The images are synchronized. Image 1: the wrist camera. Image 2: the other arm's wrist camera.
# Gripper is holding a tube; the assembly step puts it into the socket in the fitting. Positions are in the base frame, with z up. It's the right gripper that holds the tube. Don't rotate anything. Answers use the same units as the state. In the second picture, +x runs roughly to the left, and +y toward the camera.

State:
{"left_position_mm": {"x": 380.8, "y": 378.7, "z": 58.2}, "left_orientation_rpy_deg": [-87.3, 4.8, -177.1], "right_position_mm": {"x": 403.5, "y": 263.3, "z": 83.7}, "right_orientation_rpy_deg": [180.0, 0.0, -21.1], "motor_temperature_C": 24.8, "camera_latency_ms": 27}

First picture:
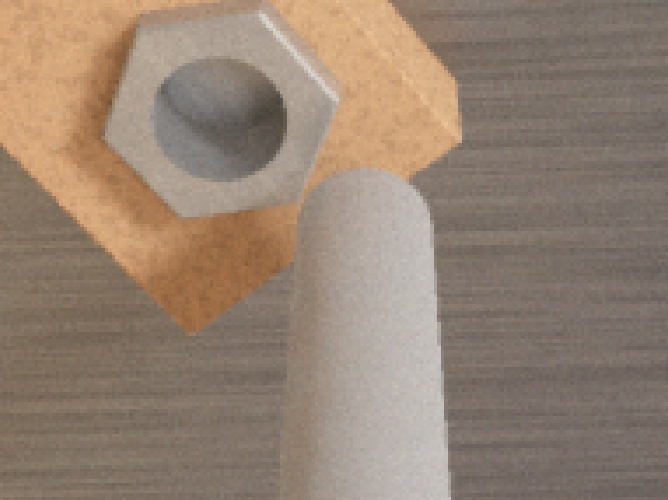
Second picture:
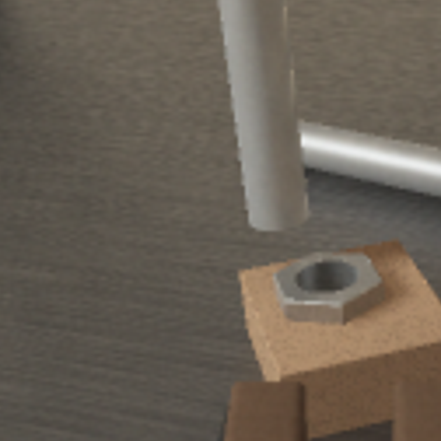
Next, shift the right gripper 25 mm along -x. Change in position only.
{"x": -25.0, "y": 0.0, "z": 0.0}
